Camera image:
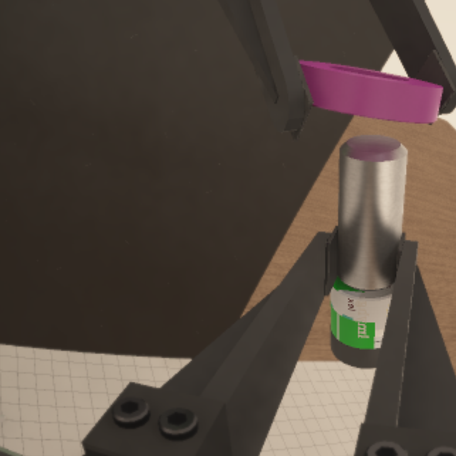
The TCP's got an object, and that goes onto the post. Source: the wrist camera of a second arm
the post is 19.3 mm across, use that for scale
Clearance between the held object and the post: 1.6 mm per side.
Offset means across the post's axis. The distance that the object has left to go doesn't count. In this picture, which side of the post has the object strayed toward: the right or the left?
It has strayed toward the left.
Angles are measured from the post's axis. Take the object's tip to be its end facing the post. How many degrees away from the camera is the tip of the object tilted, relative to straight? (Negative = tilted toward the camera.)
-8°
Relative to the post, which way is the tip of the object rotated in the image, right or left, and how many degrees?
Left, 7 degrees
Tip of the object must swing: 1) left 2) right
2
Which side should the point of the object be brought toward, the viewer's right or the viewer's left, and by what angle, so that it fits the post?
The viewer's right, 7°
